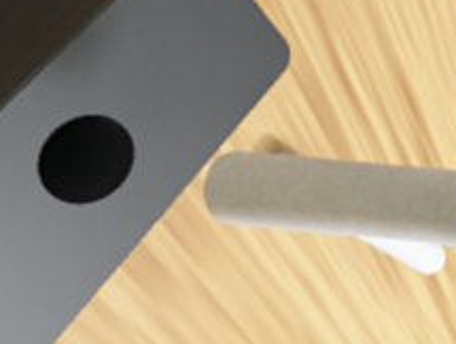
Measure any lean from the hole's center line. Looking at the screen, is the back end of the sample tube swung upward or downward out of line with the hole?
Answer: upward
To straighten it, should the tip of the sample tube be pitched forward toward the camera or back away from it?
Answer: The tip should be pitched back away from the camera.
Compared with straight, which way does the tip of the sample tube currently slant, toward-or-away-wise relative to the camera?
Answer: Toward the camera
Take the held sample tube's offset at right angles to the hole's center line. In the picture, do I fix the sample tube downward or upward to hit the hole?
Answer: Fix it downward in the picture.
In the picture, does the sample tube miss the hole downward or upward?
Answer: It misses upward in the picture.
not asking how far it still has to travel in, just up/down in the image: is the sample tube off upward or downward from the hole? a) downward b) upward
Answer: b
